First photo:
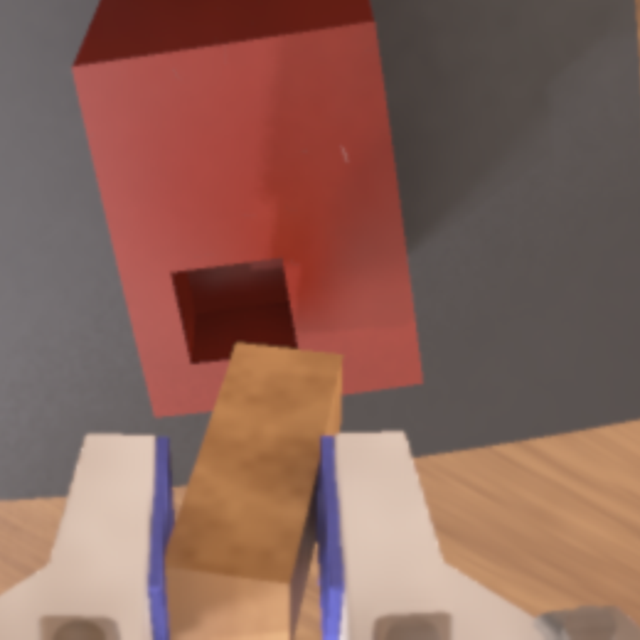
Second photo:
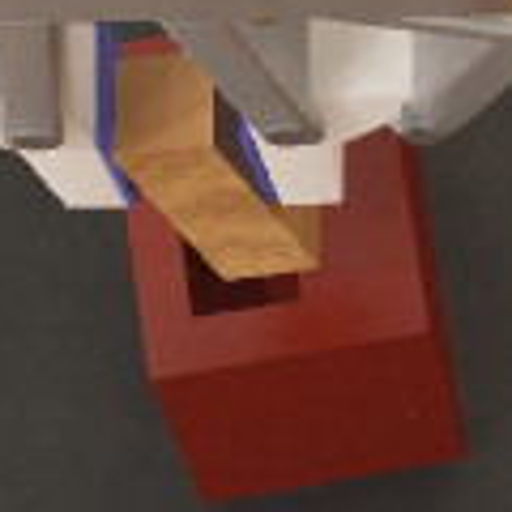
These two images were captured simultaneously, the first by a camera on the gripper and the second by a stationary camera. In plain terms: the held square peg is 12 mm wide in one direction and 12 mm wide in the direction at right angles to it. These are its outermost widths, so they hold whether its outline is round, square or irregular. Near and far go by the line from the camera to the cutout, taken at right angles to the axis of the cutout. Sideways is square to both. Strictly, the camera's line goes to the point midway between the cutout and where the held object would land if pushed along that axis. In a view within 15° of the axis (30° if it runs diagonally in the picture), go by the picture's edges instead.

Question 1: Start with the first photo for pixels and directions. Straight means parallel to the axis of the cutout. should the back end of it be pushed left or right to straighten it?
right
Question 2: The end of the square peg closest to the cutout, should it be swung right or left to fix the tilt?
It should be swung left.
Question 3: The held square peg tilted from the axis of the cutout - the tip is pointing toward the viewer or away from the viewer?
Toward
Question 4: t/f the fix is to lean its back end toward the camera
true
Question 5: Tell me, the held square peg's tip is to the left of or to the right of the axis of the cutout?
Right
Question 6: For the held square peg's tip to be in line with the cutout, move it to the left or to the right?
Left
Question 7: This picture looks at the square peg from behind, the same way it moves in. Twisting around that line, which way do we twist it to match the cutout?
Counterclockwise.
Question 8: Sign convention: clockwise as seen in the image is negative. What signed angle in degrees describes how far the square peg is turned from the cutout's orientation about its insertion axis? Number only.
-9.2
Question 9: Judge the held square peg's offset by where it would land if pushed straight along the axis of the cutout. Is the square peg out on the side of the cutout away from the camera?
Yes
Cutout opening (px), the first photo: (235, 312)
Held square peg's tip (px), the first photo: (288, 389)
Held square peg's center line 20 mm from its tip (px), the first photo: (254, 514)
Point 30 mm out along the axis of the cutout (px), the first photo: (226, 465)
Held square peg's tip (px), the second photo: (272, 227)
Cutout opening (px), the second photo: (239, 262)
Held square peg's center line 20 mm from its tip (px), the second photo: (208, 155)
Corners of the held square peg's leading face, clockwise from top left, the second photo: (225, 187), (320, 176), (320, 268), (224, 279)
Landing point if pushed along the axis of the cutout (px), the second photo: (291, 280)
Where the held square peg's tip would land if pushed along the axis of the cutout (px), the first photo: (288, 332)
